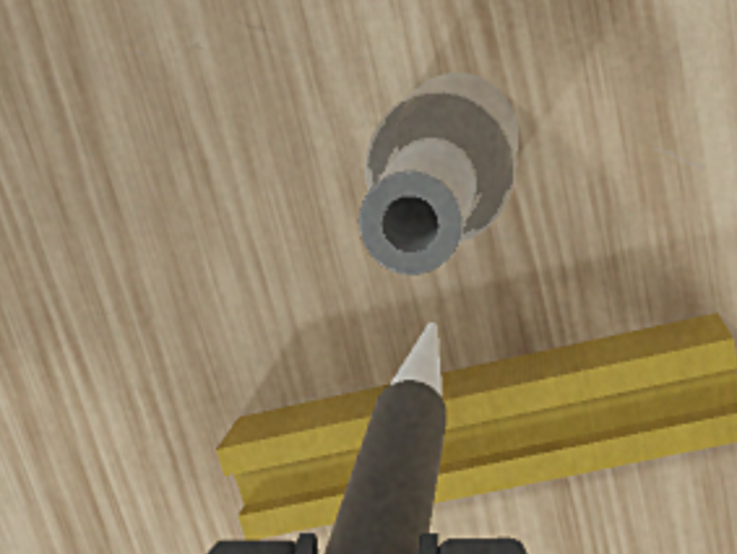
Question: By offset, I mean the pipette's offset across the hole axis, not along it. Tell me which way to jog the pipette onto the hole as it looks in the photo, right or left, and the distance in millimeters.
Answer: Left, 3.4 millimeters
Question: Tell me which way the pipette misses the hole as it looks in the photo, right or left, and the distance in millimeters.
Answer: Right, 3.4 millimeters
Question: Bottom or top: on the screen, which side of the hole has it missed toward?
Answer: bottom
